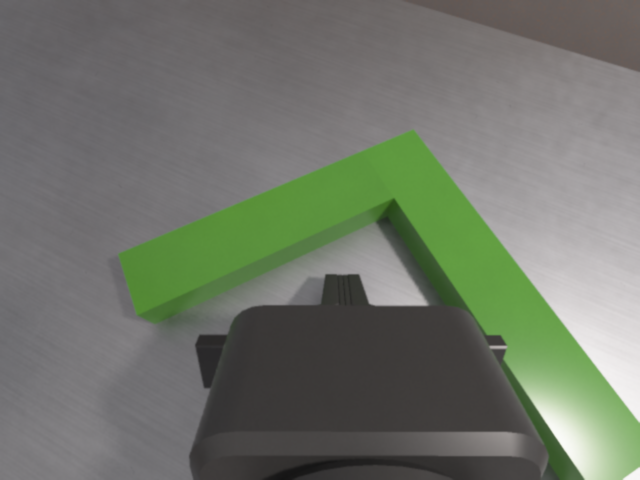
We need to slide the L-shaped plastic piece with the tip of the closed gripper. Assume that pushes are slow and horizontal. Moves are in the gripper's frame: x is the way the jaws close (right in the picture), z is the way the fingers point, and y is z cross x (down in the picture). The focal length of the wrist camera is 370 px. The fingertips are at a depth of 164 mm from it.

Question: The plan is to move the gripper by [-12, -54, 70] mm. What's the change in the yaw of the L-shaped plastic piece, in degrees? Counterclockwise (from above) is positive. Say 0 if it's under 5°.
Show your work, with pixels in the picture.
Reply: The push goes from [342, 282] to [315, 126].
In the picture, it goes mostly up.
The center of mass is at [382, 260].
The push's line passes left of the center of mass.
Pushing up, left of the center of mass, turns it clockwise.
Answer: -26

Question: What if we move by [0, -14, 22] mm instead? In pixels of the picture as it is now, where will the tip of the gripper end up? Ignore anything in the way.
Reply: [340, 231]

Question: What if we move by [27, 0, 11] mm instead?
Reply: [397, 269]
